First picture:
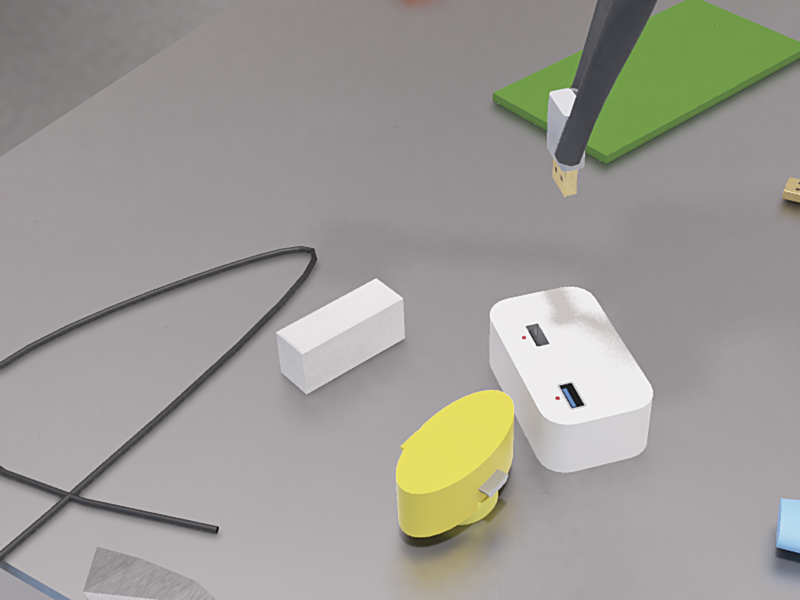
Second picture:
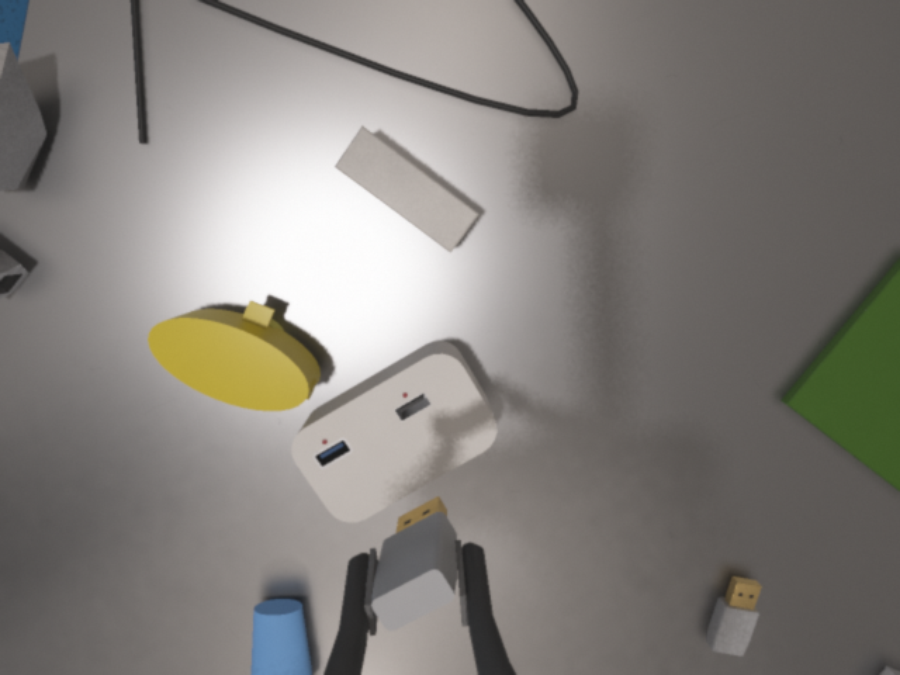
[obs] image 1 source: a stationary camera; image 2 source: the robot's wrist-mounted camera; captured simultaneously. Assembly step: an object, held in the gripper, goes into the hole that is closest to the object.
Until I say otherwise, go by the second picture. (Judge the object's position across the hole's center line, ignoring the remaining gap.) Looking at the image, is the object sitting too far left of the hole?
No
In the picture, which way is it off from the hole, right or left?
right
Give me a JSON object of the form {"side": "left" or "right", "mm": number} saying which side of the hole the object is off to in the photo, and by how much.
{"side": "right", "mm": 5.1}
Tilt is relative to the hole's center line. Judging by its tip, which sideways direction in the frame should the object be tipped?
Left
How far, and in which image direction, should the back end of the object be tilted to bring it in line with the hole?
2° to the right
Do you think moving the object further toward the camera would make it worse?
No
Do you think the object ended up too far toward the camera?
No
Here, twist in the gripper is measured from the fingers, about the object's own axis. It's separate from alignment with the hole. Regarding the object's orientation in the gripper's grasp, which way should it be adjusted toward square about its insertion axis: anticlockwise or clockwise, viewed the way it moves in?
Clockwise
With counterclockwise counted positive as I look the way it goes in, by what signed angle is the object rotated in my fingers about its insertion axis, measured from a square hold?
25°
